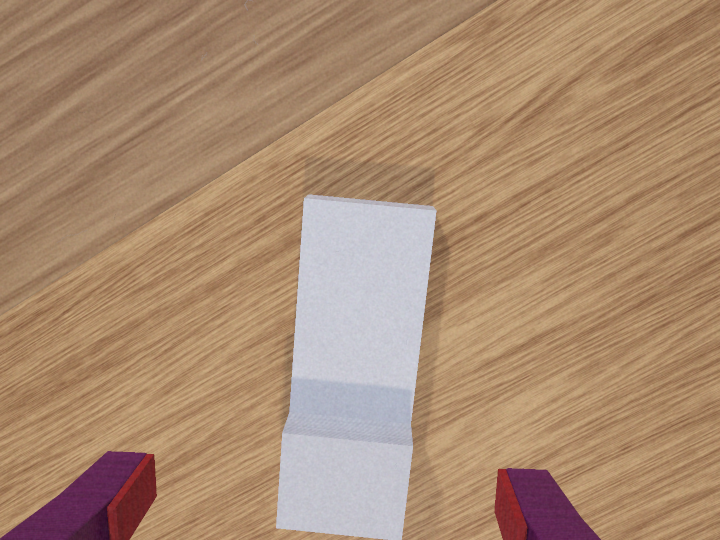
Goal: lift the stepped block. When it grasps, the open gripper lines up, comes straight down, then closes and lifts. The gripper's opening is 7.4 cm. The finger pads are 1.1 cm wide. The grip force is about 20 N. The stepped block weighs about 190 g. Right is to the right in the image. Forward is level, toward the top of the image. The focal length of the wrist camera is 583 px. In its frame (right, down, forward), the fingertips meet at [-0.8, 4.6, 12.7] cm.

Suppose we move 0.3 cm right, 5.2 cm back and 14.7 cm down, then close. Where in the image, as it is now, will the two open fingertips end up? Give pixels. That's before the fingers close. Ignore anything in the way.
[285, 400] and [438, 406]

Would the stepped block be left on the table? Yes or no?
No
